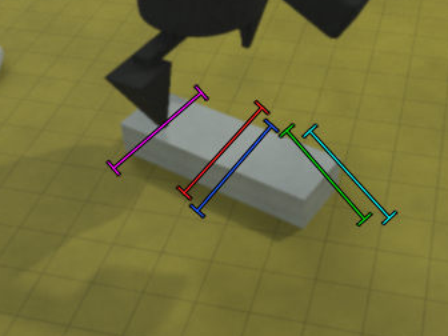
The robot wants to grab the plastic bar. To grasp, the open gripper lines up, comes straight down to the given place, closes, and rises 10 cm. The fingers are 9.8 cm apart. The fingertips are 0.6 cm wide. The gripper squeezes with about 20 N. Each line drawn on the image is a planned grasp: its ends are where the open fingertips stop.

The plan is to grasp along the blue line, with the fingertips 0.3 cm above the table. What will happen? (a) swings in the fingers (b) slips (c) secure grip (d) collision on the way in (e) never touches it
c
